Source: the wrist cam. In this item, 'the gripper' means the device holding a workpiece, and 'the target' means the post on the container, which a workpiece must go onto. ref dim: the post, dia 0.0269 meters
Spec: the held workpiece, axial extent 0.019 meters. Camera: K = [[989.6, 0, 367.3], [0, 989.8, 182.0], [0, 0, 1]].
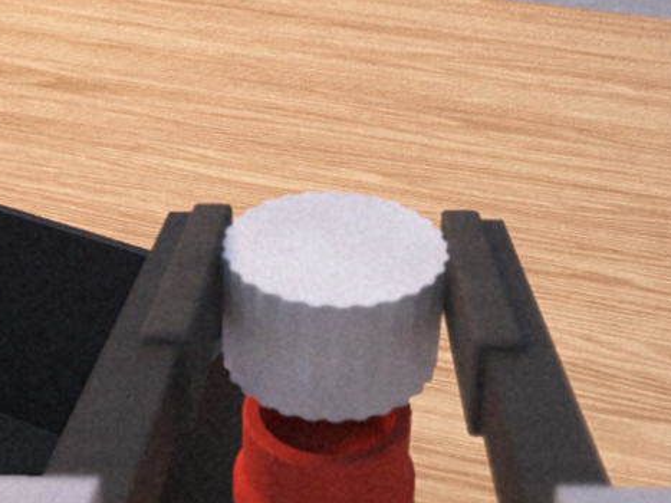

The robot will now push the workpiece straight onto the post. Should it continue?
Yes. It's lined up and straight, so guide it straight on.
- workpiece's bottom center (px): x=330, y=350
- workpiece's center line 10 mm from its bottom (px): x=333, y=296
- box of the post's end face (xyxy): [246, 357, 408, 463]
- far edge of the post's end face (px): x=330, y=357
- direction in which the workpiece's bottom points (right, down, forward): [-0.06, 0.89, 0.45]
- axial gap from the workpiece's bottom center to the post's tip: 11 mm
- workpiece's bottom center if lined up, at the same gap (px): x=330, y=351
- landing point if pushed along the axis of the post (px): x=328, y=406
